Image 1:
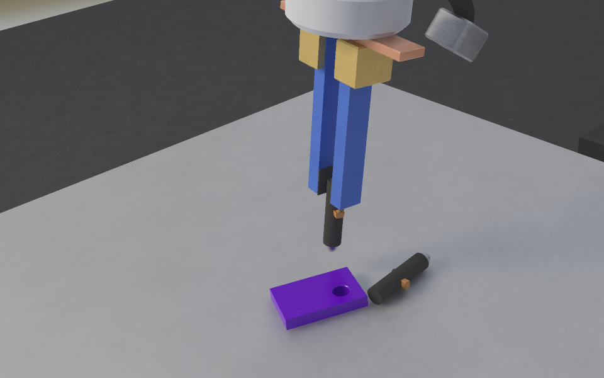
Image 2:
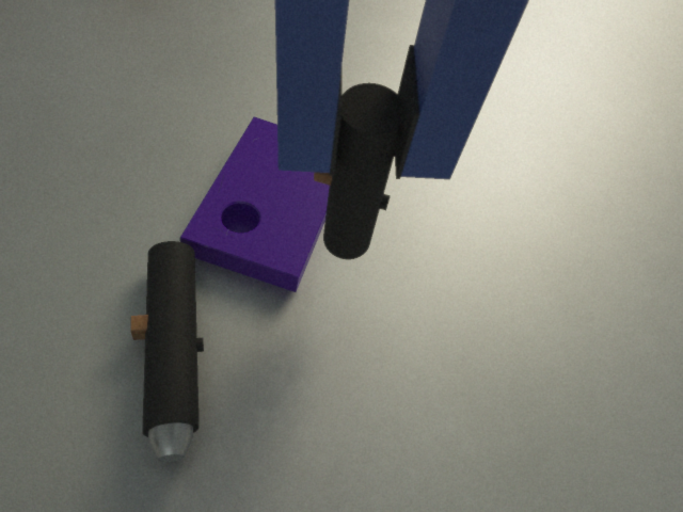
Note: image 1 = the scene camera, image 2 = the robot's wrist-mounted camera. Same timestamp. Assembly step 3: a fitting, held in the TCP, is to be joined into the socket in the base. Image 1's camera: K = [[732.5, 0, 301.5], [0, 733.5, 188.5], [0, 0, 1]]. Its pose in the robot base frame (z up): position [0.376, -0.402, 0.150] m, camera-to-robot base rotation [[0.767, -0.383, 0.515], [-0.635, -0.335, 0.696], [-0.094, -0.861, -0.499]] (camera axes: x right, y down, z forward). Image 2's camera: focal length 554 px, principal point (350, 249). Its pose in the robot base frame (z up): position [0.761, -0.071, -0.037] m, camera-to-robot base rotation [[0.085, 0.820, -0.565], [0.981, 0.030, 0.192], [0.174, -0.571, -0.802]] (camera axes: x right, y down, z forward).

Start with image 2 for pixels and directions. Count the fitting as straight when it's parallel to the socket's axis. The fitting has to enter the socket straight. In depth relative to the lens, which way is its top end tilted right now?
Toward the lens
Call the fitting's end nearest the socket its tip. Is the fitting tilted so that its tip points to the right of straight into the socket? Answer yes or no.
yes
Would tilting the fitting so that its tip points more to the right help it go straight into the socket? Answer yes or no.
no
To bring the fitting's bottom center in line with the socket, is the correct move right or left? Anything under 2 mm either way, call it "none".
Left
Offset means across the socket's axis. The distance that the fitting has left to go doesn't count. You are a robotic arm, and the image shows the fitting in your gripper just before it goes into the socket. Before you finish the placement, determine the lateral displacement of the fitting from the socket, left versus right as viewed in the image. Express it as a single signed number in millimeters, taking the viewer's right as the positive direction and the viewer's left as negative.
+34 mm
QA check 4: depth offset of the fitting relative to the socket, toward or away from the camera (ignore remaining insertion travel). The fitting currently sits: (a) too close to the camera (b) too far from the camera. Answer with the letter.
a
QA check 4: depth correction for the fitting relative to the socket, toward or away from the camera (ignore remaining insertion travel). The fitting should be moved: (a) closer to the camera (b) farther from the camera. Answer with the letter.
b
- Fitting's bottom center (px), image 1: (331, 249)
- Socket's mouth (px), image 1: (340, 290)
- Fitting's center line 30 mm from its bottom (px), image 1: (334, 216)
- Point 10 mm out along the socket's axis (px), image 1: (340, 279)
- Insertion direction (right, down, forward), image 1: [0.09, 0.86, 0.50]
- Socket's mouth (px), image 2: (240, 216)
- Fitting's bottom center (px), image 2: (344, 249)
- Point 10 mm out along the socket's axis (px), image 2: (240, 197)
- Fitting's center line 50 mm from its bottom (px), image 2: (365, 144)
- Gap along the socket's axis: 11 mm
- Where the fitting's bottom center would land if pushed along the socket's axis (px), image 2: (339, 269)
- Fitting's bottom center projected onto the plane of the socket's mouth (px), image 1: (332, 261)
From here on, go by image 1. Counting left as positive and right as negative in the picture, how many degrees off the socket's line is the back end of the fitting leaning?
-8°
